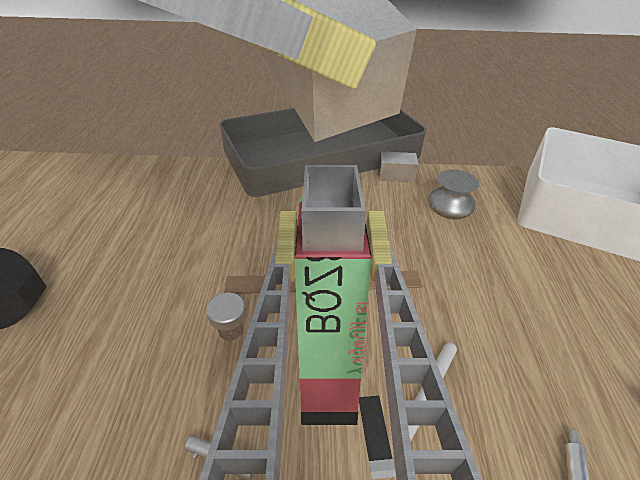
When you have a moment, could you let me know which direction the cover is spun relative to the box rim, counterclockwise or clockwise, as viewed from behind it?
Counterclockwise

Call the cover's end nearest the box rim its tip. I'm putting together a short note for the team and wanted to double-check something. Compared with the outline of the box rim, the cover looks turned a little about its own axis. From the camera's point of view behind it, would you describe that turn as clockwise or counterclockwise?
Counterclockwise

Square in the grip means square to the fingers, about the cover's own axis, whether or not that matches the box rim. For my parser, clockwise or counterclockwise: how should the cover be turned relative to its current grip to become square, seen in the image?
clockwise

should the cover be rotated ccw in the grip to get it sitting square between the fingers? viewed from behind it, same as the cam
no

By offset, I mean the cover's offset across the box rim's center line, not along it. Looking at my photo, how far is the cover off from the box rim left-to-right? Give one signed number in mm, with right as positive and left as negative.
-2 mm

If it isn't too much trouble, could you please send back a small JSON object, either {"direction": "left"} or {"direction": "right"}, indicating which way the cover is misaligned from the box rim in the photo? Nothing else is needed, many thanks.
{"direction": "left"}

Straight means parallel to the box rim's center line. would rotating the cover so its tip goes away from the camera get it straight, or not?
no

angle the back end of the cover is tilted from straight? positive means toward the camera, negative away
+26.1°
